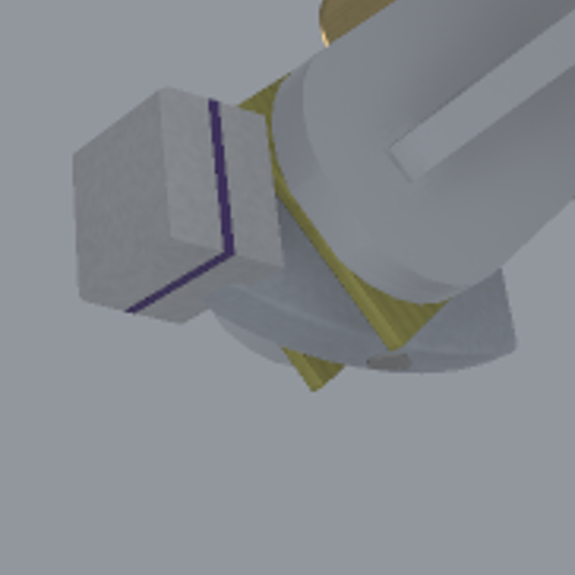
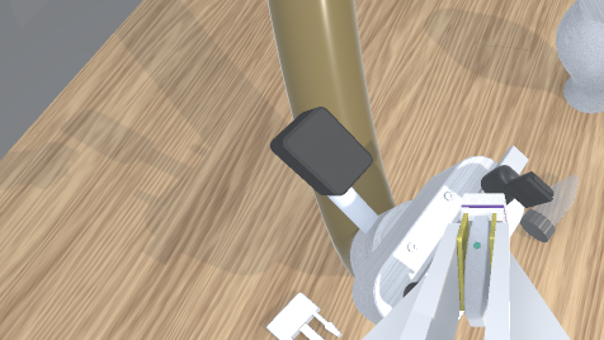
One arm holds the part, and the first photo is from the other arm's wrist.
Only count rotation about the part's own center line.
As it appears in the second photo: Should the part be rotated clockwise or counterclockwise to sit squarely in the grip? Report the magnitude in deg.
4° clockwise
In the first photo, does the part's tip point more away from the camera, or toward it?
Toward
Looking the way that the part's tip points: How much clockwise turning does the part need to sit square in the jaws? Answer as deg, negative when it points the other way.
4
